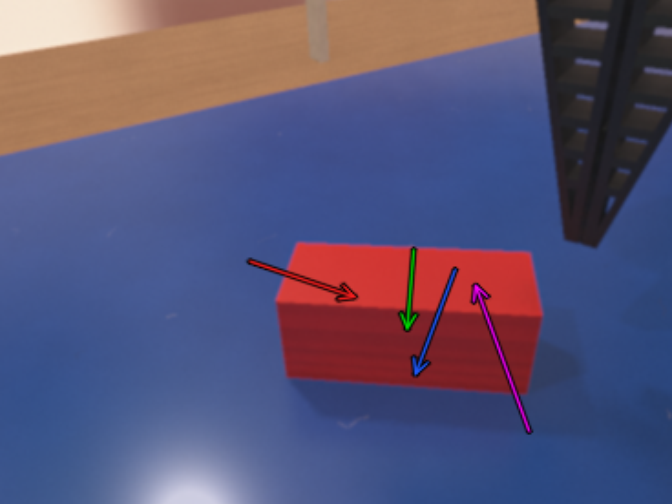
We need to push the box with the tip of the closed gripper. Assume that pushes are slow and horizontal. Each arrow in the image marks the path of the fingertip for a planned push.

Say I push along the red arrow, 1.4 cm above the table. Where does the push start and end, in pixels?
From (249, 261) to (354, 296)

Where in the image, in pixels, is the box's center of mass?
(407, 315)

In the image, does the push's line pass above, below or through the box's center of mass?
Through it

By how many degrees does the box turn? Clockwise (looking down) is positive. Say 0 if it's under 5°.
0
